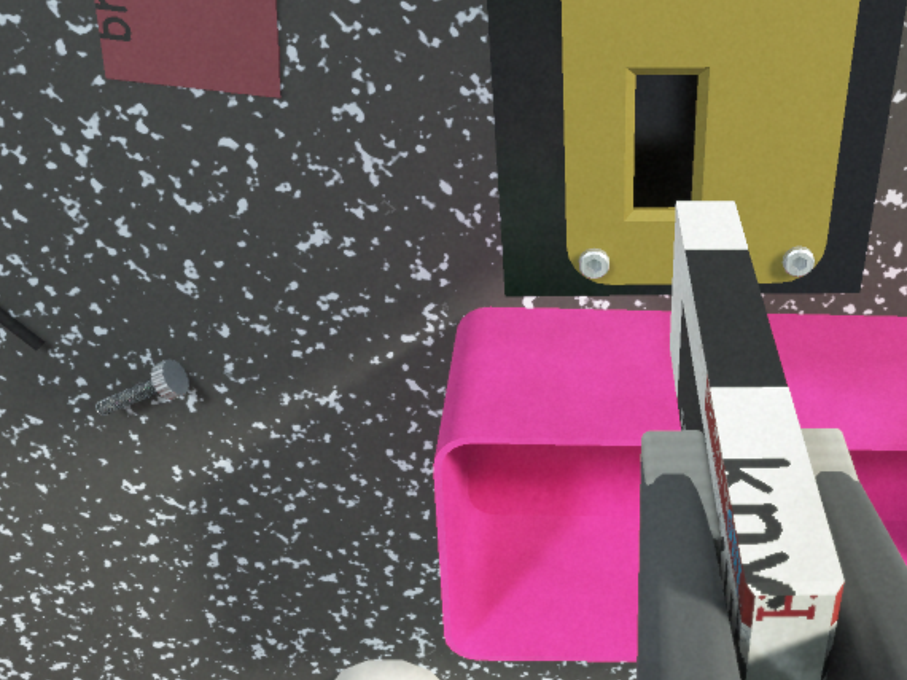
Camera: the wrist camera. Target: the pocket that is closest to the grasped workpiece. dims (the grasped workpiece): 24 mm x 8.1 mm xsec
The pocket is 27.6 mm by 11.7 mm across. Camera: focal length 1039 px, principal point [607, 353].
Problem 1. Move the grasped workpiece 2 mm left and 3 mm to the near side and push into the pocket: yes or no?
No. That move goes the wrong way. Move the grasped workpiece 2 mm left and 3 mm to the far side. Then slide it straight in.

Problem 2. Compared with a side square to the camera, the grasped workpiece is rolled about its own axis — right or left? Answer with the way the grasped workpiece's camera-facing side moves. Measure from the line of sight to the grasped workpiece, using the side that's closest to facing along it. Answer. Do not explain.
Right

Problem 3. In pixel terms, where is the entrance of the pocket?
[665, 147]

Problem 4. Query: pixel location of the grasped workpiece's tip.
[700, 274]

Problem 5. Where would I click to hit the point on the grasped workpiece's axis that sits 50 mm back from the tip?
[747, 510]

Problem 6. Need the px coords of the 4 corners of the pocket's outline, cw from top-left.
[635, 77], [699, 77], [692, 212], [633, 213]

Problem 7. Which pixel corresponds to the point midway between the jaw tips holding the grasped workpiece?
[738, 470]

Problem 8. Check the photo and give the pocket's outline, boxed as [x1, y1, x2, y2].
[633, 77, 699, 213]

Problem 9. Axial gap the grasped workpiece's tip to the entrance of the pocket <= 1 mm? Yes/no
No

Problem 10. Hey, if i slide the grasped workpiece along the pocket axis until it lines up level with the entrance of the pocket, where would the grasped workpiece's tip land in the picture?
[671, 129]

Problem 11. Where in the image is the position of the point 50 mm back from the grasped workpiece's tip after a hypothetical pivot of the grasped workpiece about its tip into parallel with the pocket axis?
[747, 511]

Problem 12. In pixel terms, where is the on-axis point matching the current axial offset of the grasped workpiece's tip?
[691, 296]

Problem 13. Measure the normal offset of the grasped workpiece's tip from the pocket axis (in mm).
4 mm
